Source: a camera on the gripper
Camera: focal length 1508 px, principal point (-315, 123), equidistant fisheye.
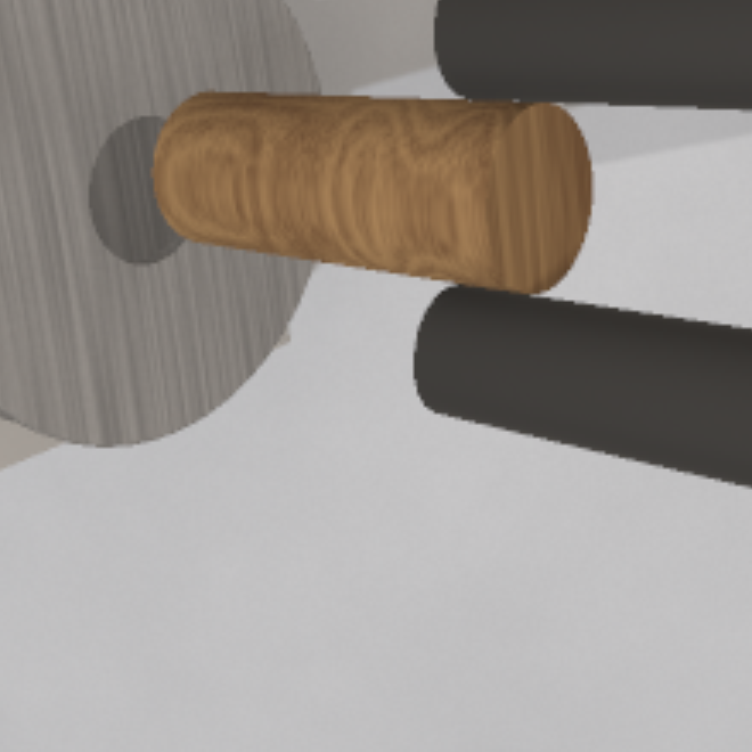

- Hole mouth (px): (147, 190)
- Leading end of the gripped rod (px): (210, 167)
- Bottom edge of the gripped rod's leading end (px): (202, 243)
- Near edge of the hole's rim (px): (89, 184)
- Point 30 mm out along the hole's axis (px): (346, 214)
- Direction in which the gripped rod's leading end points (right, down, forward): [-0.37, -0.04, 0.93]
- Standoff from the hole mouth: 8.7 mm
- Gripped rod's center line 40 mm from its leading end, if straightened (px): (513, 196)
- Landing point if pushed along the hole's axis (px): (158, 162)
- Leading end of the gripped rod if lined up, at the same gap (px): (200, 196)
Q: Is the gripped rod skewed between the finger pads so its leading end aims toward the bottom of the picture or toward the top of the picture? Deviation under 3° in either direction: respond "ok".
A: ok
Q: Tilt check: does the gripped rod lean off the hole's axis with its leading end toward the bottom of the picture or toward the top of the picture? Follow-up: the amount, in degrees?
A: 0°
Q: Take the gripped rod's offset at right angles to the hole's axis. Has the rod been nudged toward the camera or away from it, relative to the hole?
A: Away from it
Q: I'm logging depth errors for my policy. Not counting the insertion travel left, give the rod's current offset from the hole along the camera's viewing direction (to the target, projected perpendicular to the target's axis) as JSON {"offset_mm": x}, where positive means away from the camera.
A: {"offset_mm": 1.0}
